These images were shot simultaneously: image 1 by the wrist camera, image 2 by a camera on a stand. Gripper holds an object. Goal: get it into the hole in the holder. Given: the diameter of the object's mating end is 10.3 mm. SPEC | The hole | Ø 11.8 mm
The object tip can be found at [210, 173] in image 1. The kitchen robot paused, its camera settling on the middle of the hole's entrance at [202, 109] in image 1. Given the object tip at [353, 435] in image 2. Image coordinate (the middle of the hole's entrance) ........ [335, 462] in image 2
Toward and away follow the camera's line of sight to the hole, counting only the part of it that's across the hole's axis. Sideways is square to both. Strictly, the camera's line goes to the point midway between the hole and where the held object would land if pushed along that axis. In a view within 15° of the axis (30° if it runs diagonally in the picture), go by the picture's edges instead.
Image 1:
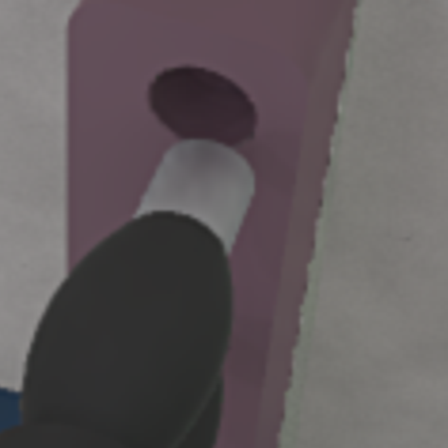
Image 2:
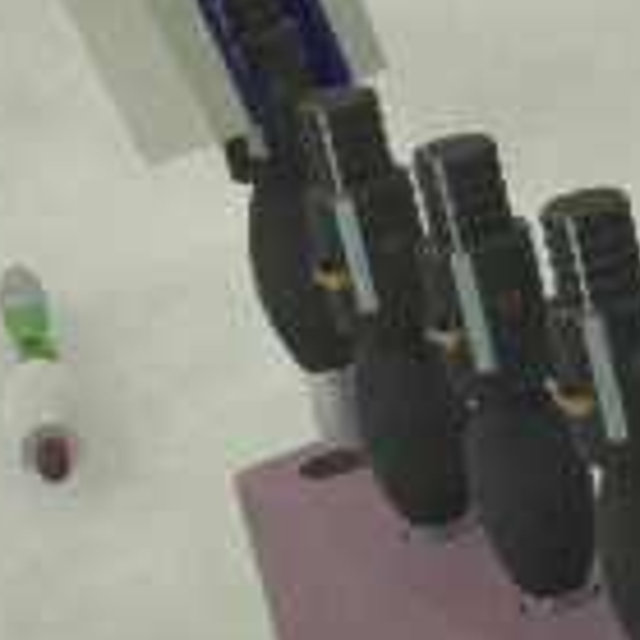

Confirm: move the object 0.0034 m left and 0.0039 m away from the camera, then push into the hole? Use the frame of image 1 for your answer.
No. That move goes the wrong way. Tilt the object's back end 2 degrees away from the camera, pivoting on its tip. Move the object 0.0034 m left and 0.0039 m towards the camera. Then push it straight in.
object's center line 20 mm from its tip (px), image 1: [157, 291]
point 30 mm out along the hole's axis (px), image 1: [118, 295]
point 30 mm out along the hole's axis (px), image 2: [291, 290]
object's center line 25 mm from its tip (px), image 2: [314, 289]
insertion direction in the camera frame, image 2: [0.16, 0.91, 0.39]
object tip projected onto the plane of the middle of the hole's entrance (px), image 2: [361, 464]
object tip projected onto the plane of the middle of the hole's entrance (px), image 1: [222, 144]
